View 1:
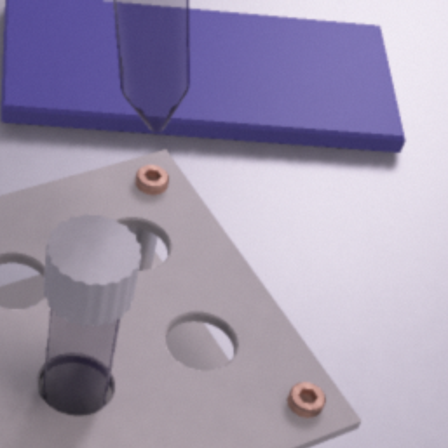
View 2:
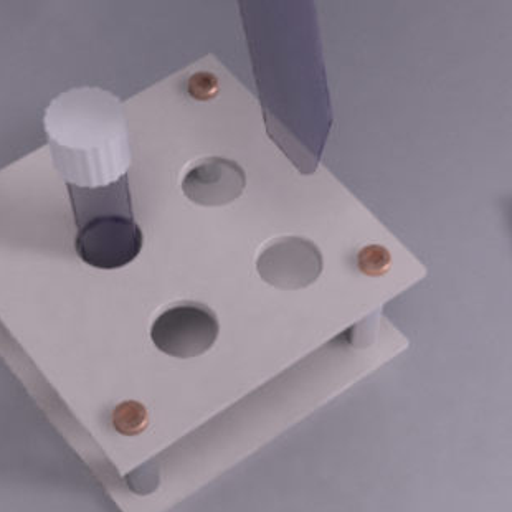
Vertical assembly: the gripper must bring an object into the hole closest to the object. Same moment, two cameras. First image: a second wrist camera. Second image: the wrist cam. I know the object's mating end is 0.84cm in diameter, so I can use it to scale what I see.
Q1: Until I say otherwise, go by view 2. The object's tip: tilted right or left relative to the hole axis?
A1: right
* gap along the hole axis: 19.2 mm
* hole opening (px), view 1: [136, 243]
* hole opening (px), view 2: [288, 261]
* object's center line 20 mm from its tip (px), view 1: [151, 2]
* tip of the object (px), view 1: [157, 125]
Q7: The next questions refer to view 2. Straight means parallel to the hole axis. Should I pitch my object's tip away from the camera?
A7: Yes.
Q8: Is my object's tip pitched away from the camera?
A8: No.
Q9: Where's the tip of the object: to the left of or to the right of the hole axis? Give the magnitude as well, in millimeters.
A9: right, 1.9 mm
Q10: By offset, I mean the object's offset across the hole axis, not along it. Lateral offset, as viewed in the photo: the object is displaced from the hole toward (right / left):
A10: Right
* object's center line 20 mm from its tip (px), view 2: [282, 32]
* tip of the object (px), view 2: [308, 169]
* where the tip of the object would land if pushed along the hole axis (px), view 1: [137, 233]
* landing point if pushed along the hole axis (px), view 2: [301, 260]
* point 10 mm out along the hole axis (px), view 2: [290, 216]
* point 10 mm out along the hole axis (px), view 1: [145, 190]
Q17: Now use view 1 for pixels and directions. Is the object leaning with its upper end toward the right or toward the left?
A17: Its upper end is leaning toward the left.
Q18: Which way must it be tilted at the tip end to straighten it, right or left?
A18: left
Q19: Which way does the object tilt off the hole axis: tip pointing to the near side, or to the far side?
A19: far side
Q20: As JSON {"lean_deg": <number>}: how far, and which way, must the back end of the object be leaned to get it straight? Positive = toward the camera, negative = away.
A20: {"lean_deg": -11}
